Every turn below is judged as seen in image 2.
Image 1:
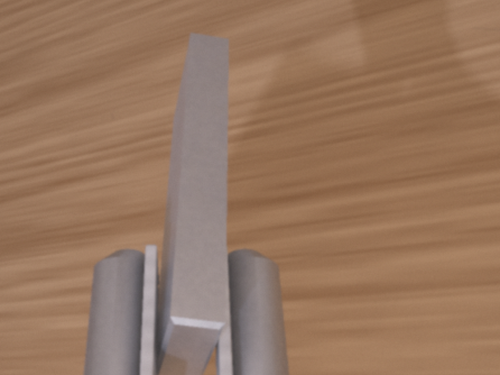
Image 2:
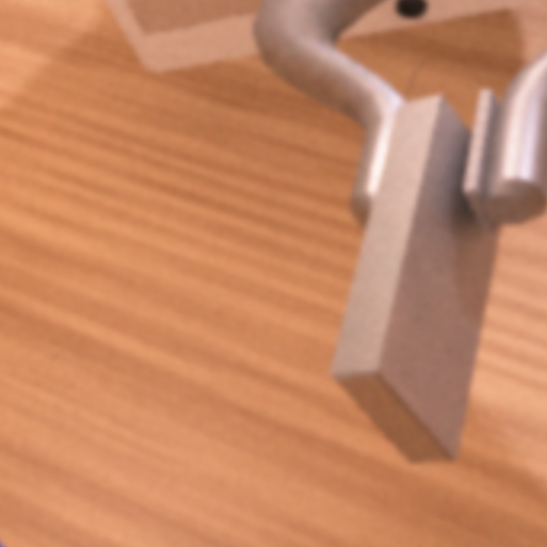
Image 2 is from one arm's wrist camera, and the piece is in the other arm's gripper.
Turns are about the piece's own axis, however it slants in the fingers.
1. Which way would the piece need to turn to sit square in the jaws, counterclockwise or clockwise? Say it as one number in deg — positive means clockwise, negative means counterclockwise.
+9
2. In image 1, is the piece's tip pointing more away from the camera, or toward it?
Away
